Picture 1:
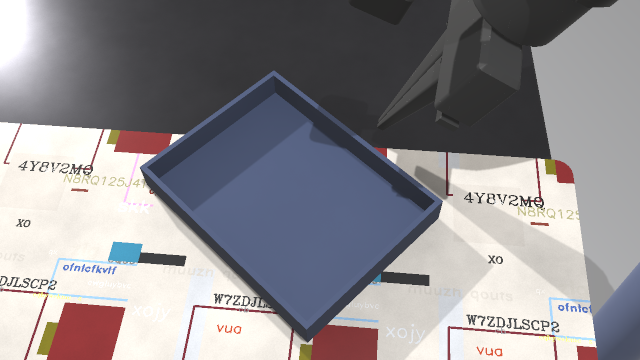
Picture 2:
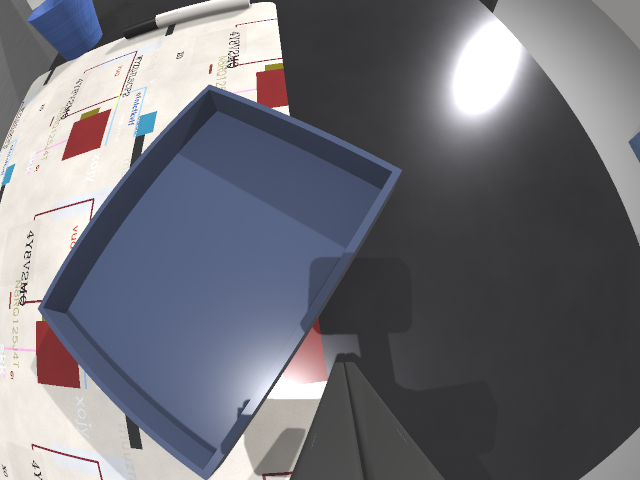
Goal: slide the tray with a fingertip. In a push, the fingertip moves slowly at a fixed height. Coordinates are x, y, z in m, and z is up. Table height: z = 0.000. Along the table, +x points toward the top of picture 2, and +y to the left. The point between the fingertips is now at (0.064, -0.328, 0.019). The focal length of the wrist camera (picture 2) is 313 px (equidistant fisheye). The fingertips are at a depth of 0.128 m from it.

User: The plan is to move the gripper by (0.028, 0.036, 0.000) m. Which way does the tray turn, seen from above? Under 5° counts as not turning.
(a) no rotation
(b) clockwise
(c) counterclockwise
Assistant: a
